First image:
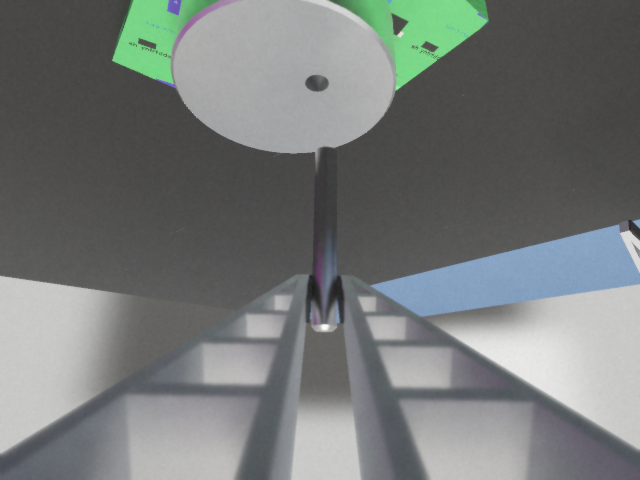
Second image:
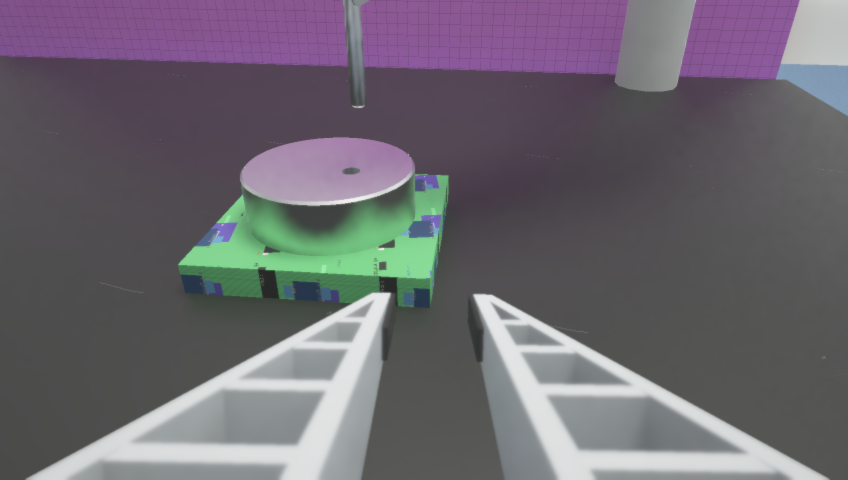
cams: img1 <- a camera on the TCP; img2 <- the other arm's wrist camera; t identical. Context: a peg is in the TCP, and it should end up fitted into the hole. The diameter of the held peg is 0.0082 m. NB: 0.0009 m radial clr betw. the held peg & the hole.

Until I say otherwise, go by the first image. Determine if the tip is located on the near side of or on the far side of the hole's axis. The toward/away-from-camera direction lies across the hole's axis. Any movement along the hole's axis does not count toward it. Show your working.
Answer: The first image: tip at (326,149), hole at (317,83)
The second image: tip at (358,106), hole at (350,171)
Let g be the gap along the axis, d the offset away from the first image's camera, and s the offset to the right in the first image
s ≈ 4.1 mm
In the first image it looks 23.1 mm out along the axis: 0.75 g + 0.67 d - 0.01 s = 23.1
In the second image it looks 32.4 mm out along the axis: 0.93 g - 0.14 d - 0.35 s = 32.4
Solving: g = 35.6 mm, d = -5.3 mm
Final answer: near side

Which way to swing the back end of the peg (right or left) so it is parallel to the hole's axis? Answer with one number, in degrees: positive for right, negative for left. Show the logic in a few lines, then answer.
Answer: Tip at (326,149)
50 mm back along its center line: (324,279)
If it were straight, that would be at (324,279)
The difference has a component of 0.1 px left
At about 3.03 px/mm, that's 0.1 / 3.03 = 0.0 mm
Its back end leans asin(0.0 / 50) = 0° that way
Final answer: 0

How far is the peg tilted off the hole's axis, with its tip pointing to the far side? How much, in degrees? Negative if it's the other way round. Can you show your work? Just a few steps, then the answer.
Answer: If it were straight, the peg would be seen about 57° from end-on
It's seen about 57° from end-on
Its back end leans 57 - 57 = 0°
Final answer: 0
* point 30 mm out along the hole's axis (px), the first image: (315,144)
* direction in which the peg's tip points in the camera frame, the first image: [0.02, -0.94, 0.35]
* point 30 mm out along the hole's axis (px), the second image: (346,116)
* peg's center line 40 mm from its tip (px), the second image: (353,22)
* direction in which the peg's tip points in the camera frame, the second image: [0.01, 0.87, 0.49]
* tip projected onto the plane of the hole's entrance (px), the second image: (362,171)
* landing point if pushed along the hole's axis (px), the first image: (327,74)
